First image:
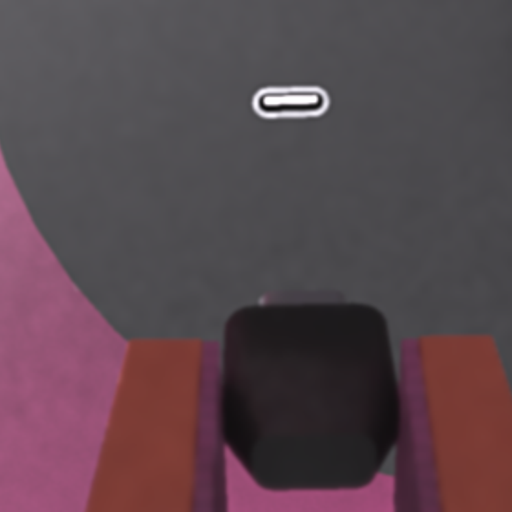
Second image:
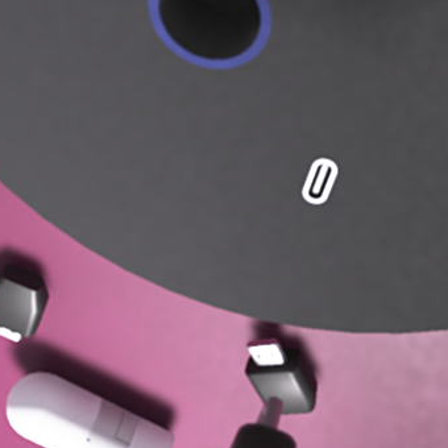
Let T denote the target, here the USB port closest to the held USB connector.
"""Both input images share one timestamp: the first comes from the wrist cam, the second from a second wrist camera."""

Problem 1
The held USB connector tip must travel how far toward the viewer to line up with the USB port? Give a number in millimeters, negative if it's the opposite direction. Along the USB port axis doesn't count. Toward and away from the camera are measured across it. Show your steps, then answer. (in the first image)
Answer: The first image: tip at (303, 300), USB port at (290, 102)
The second image: tip at (269, 411), USB port at (319, 181)
Let g be the gap along the axis, d the offset away from the first image's camera, and s the offset to the right in the first image
s ≈ -0.1 mm
In the first image it looks 19.3 mm out along the axis: 0.37 g + 0.93 d = 19.3
In the second image it looks 32.2 mm out along the axis: 0.66 g + 0.04 d - 0.75 s = 32.2
Solving: g = 48.6 mm, d = 1.4 mm
Answer: 1.4
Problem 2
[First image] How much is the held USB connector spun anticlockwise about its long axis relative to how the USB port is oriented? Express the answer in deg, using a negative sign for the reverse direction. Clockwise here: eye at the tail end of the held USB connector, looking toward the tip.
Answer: -1
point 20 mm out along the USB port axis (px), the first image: (295, 165)
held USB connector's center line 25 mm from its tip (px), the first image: (313, 460)
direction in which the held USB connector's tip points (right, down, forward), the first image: [0.00, -0.37, 0.93]
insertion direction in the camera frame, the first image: [0.00, -0.37, 0.93]
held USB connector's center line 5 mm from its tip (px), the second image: (262, 441)
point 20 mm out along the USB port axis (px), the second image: (298, 264)
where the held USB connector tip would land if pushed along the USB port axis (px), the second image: (327, 184)
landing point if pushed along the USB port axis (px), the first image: (290, 111)
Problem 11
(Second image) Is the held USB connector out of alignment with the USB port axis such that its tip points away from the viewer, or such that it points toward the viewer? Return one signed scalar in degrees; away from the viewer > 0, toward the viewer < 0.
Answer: 0
